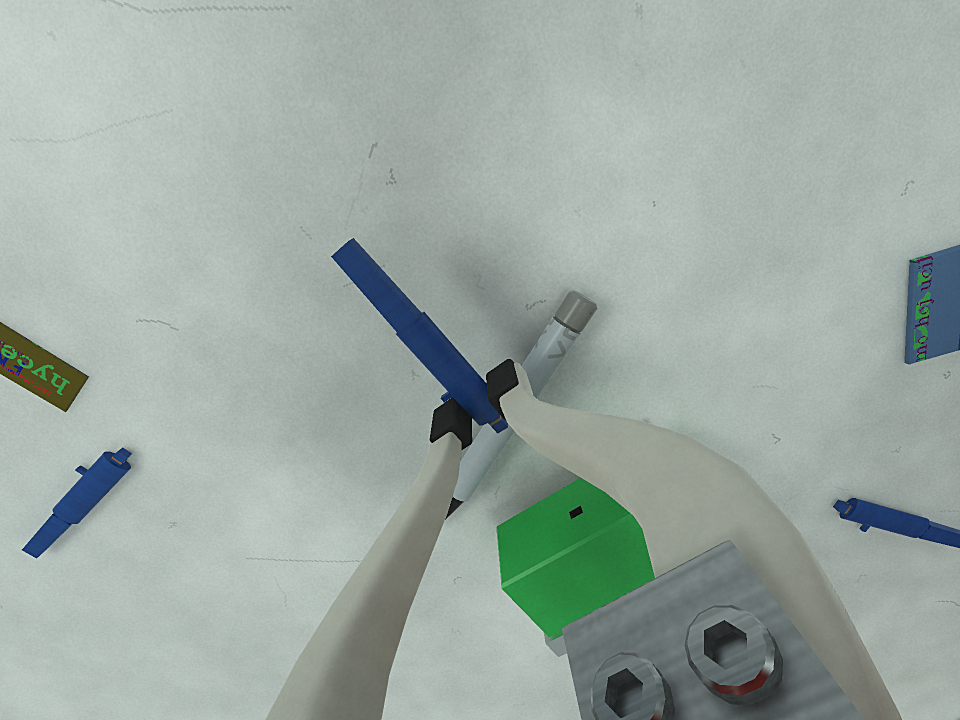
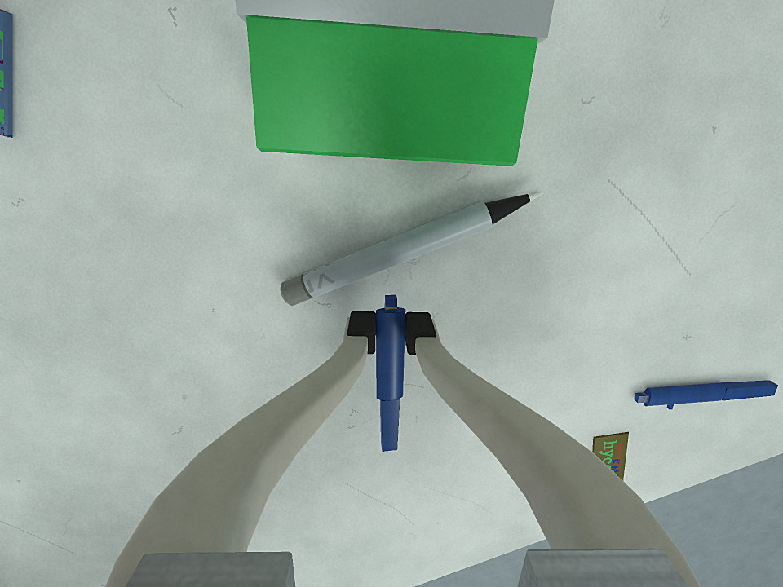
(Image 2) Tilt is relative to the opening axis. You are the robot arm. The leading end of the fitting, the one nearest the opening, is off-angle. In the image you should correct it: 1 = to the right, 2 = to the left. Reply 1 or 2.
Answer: 1
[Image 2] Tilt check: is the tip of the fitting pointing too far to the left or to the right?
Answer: left
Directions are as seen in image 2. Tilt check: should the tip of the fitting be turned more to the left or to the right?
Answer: right
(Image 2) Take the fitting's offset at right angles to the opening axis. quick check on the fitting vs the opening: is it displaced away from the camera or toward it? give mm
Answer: toward the camera, 4 mm
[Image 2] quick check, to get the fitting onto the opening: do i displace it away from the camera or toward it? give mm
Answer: away from the camera, 4 mm
